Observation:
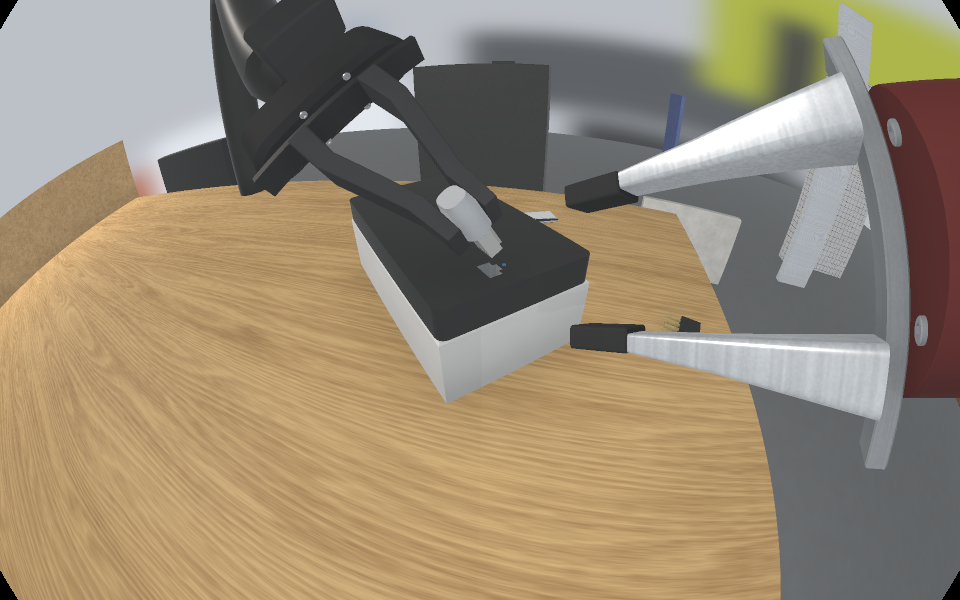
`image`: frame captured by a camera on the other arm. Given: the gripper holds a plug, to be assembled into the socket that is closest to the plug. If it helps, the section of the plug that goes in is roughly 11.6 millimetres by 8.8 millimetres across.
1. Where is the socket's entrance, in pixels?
[489, 270]

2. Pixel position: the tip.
[490, 248]

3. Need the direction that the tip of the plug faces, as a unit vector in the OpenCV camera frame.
[0.47, 0.49, 0.74]

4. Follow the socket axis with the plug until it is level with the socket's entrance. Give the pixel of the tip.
[490, 271]

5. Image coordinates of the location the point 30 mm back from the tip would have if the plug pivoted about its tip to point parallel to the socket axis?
[490, 185]

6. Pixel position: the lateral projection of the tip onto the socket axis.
[489, 247]

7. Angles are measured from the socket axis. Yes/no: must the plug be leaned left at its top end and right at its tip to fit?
no

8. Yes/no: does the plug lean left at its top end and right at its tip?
yes

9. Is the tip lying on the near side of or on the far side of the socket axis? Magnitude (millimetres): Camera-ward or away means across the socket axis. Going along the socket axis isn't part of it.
near side, 1.1 mm

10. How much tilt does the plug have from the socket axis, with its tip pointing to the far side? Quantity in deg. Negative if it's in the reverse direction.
19

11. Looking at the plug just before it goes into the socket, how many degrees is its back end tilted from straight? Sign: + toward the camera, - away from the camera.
+19°
